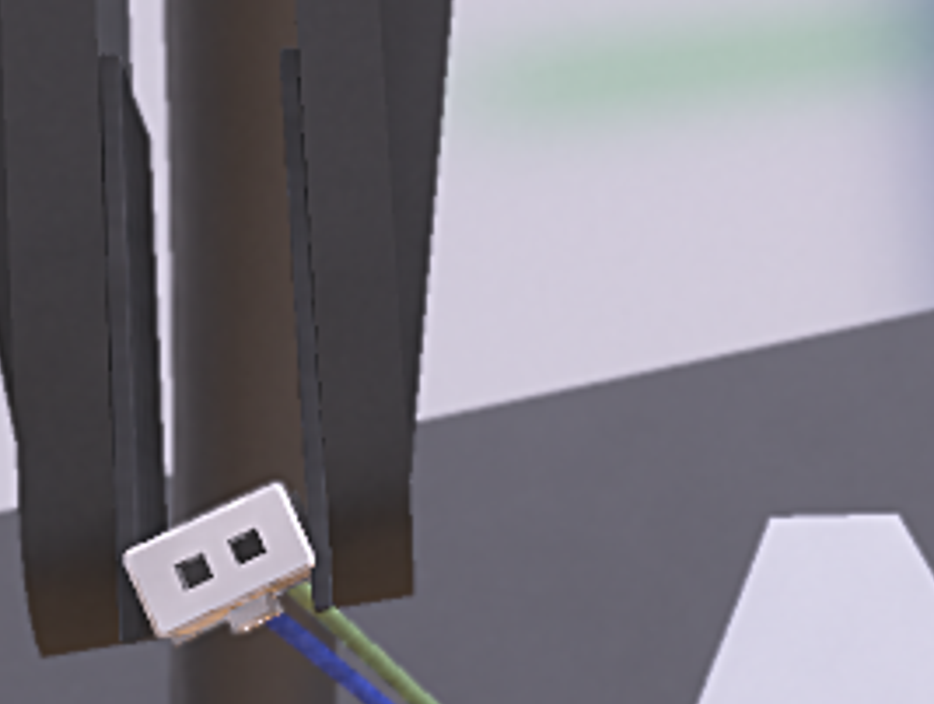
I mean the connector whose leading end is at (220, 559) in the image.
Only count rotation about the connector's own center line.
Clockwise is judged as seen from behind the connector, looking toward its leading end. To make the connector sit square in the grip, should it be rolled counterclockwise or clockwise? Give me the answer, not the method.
Counterclockwise

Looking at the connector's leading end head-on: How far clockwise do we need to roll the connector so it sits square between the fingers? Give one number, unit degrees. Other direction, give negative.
+19

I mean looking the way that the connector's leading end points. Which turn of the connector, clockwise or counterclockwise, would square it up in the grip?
Counterclockwise

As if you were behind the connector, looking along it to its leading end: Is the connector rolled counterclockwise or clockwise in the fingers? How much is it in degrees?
Clockwise, 19 degrees
